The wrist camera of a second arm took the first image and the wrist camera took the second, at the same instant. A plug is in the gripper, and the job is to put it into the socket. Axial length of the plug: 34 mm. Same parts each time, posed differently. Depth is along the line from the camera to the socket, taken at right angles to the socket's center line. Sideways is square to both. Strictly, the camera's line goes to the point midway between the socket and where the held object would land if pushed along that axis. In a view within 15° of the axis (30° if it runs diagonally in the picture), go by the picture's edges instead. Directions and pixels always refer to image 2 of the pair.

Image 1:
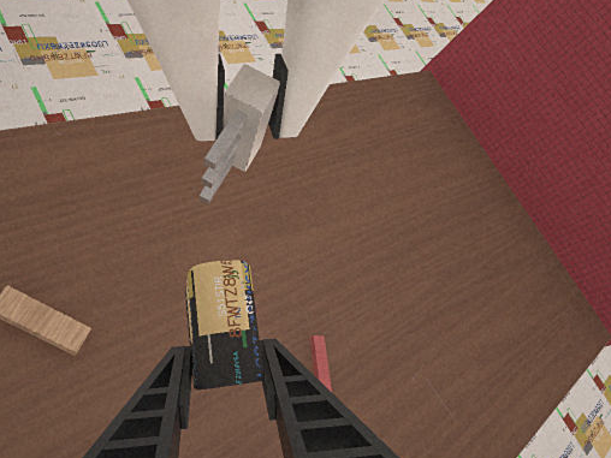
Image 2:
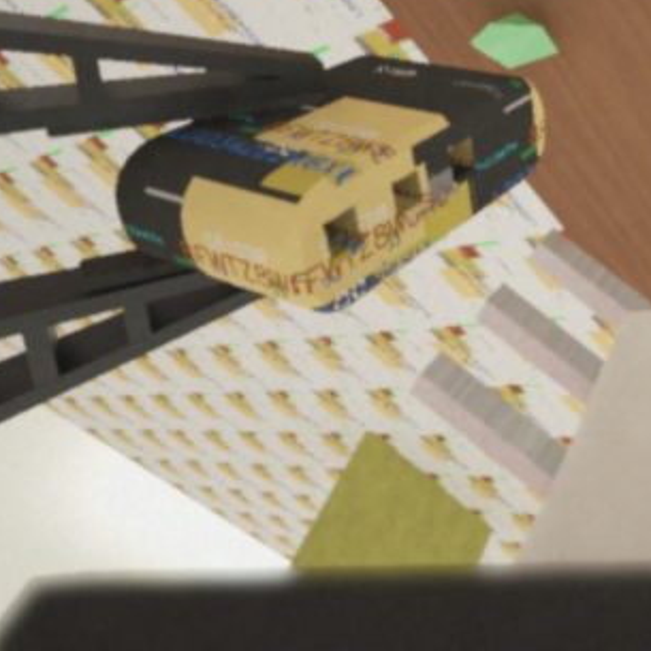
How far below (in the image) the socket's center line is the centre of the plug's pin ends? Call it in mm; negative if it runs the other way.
10.1

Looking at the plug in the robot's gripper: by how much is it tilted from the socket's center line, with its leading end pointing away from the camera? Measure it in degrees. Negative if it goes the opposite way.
-27

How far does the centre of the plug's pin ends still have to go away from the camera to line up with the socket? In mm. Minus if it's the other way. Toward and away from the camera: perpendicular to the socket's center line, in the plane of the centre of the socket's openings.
12.6

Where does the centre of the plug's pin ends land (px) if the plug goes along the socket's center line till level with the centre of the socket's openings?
(322, 250)

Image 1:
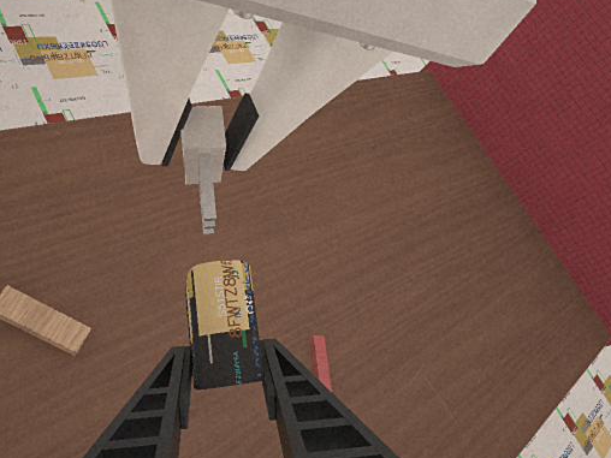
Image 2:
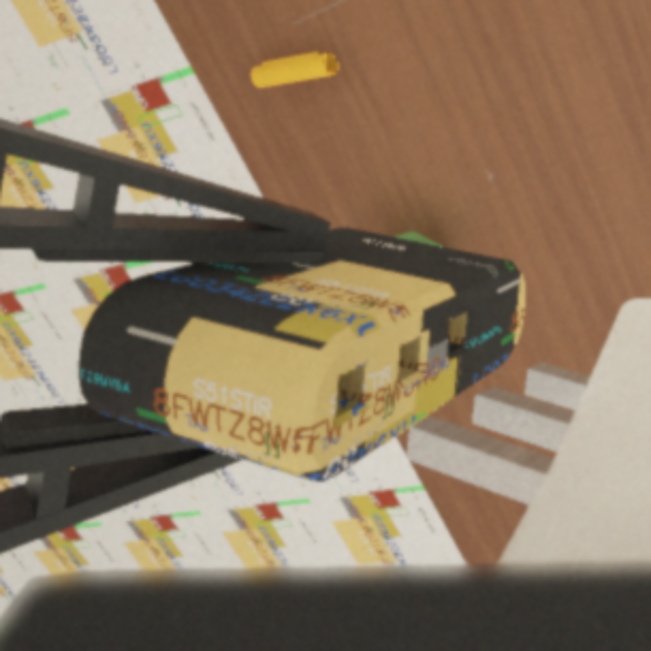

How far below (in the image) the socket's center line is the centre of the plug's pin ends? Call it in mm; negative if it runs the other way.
3.1

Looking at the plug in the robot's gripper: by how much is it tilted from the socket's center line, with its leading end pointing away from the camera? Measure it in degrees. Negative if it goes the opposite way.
5

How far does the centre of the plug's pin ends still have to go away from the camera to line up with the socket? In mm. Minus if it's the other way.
5.2

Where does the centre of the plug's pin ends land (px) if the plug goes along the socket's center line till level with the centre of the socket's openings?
(385, 378)

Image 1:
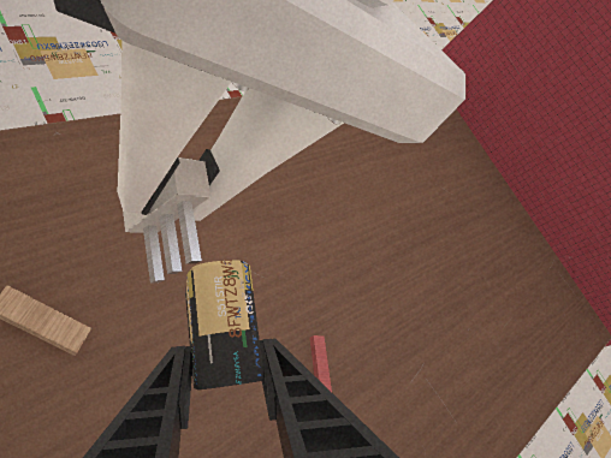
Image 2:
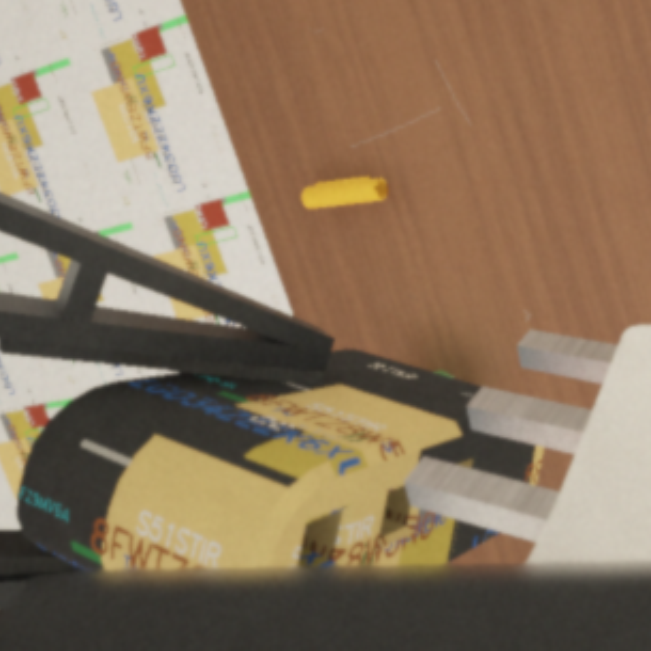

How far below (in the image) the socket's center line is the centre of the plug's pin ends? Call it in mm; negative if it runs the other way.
-13.3

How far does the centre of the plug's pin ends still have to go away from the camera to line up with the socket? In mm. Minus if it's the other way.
-1.7

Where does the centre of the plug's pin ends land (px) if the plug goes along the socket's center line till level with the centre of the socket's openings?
(454, 400)
